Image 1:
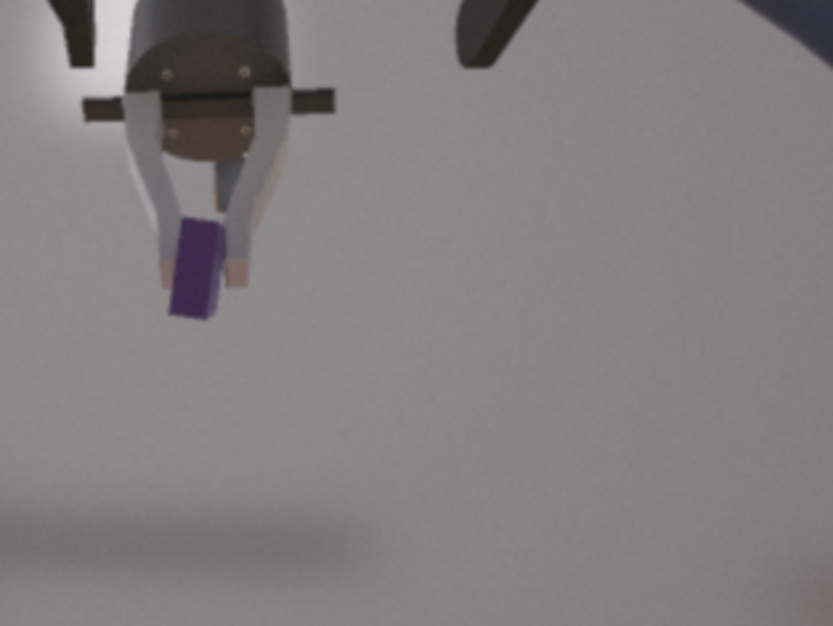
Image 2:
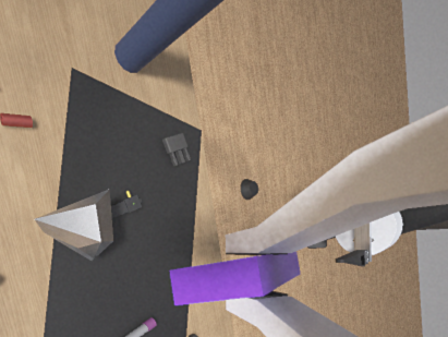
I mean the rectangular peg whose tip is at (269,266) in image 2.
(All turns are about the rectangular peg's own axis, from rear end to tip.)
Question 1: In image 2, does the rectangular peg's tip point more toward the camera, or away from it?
Away

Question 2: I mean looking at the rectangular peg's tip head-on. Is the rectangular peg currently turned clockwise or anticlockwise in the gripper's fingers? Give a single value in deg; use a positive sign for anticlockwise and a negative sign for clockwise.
-9
